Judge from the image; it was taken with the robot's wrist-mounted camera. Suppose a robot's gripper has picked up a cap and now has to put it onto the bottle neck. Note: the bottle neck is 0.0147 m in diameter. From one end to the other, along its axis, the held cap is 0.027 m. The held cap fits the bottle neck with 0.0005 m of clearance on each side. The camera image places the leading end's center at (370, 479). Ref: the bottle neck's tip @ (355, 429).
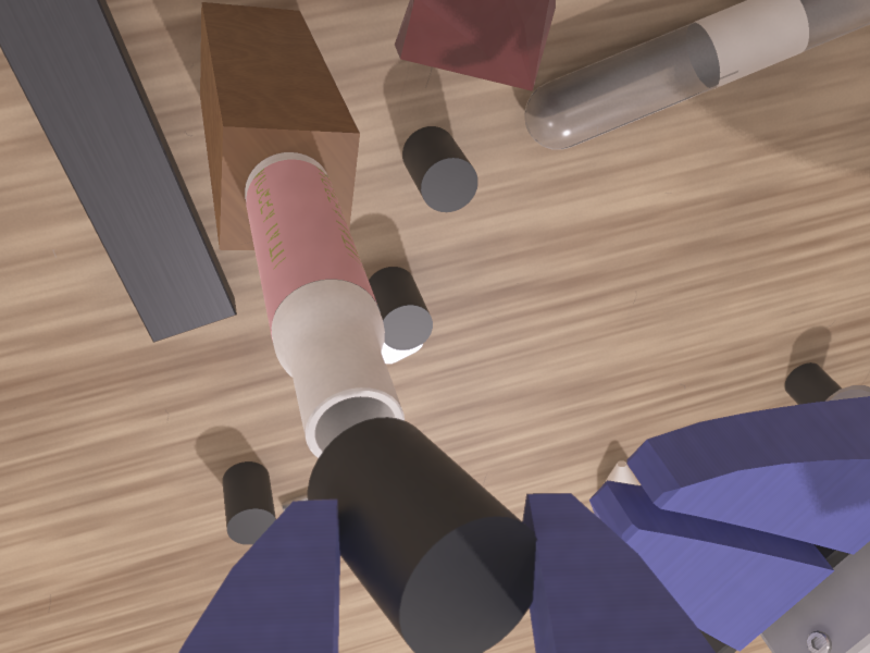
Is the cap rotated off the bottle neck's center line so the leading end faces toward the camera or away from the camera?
Away
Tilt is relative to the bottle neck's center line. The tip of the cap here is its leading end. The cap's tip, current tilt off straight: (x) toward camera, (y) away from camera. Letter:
y
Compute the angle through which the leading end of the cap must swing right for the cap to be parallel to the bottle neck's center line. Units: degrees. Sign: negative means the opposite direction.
16
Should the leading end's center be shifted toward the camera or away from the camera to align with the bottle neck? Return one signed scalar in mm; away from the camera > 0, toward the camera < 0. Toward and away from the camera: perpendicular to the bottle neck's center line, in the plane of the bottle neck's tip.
1.1
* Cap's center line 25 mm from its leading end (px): (465, 581)
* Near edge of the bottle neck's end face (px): (345, 391)
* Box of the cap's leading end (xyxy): [306, 416, 431, 540]
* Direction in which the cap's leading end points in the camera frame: [-0.48, -0.32, 0.81]
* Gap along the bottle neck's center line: 11.9 mm
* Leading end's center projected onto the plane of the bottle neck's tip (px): (355, 423)
